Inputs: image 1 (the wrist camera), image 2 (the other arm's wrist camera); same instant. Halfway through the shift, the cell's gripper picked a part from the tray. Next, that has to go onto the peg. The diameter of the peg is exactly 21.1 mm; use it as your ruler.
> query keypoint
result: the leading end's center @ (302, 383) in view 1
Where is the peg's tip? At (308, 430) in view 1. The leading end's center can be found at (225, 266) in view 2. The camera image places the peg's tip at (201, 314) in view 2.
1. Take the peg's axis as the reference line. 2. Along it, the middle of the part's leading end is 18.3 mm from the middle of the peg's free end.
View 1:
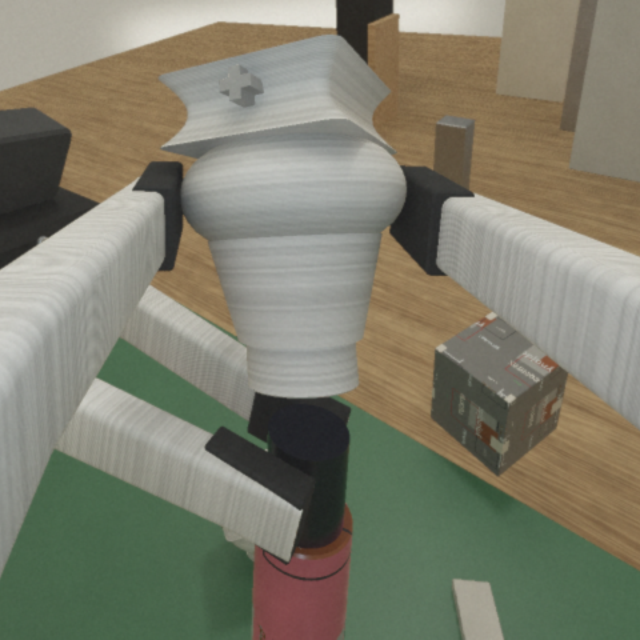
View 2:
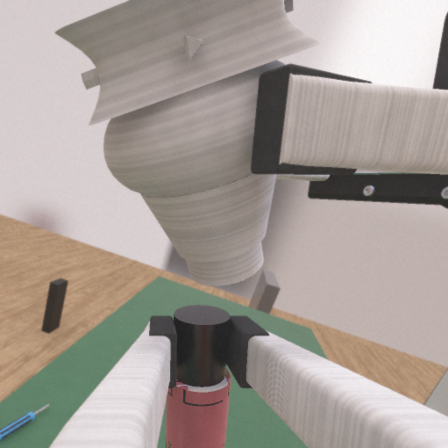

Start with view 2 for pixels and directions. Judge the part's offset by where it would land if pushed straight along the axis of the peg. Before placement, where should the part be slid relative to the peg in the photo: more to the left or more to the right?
It should be slid more to the left.

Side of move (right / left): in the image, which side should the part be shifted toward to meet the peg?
Left

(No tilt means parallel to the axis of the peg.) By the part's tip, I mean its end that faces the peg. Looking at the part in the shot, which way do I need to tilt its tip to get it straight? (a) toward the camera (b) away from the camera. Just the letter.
a

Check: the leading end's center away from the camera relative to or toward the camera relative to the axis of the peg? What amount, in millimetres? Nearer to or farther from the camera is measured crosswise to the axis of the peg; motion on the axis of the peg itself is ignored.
Away, 1.8 mm

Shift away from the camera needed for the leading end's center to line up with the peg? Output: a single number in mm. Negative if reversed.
-1.8

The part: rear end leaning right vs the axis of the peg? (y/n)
No

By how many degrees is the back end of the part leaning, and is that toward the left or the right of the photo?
14°, toward the left.
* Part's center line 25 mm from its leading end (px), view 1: (295, 276)
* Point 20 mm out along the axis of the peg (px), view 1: (312, 360)
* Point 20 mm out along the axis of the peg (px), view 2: (204, 261)
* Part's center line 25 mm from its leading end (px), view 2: (211, 198)
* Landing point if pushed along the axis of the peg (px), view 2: (222, 313)
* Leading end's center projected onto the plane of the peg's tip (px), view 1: (299, 450)
